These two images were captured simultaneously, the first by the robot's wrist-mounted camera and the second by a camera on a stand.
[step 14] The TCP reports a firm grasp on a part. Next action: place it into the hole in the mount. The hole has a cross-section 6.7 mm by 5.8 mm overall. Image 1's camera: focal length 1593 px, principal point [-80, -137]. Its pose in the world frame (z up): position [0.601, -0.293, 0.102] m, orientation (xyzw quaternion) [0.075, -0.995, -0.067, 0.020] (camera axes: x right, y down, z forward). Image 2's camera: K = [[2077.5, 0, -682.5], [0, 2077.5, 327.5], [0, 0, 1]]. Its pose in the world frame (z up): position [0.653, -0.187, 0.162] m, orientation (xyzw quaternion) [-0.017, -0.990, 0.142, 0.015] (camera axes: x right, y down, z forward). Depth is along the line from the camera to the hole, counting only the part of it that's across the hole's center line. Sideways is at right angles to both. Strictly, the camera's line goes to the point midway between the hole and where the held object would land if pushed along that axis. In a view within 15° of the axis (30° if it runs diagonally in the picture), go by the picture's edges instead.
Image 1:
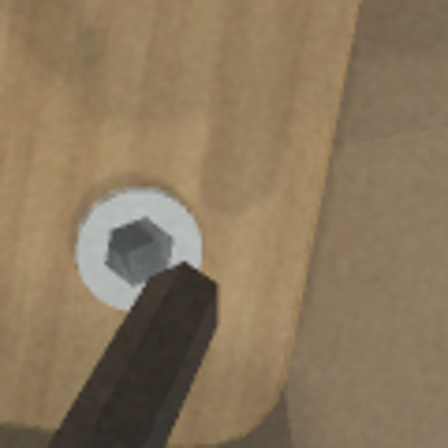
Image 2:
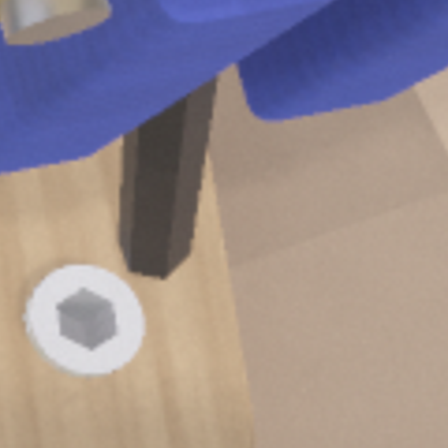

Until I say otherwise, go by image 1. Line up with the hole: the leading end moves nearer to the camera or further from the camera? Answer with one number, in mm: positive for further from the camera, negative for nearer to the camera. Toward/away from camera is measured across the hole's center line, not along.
+1.4
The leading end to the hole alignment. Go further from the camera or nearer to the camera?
further
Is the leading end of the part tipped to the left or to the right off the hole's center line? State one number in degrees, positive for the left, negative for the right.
-17
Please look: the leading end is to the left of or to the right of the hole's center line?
right
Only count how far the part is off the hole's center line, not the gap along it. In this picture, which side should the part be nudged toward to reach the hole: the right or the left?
It should be nudged toward the left.
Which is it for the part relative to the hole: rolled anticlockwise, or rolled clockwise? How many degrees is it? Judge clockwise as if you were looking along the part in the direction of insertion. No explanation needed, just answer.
9 degrees anticlockwise
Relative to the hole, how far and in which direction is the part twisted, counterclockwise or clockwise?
It's twisted 9° counterclockwise.
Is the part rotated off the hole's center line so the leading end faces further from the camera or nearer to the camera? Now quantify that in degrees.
13 degrees further
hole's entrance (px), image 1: [139, 252]
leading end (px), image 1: [184, 298]
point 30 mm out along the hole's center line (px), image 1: [209, 411]
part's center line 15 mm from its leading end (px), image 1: [150, 365]
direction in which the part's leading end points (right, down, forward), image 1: [0.32, -0.06, 0.95]
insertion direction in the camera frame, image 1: [-0.03, -0.14, 0.99]
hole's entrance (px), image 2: [87, 319]
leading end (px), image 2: [153, 249]
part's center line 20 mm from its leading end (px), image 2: [161, 177]
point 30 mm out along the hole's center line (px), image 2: [219, 219]
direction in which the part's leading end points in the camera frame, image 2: [0.33, 0.27, 0.90]
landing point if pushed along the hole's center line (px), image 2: [91, 297]
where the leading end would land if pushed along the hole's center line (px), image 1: [152, 229]
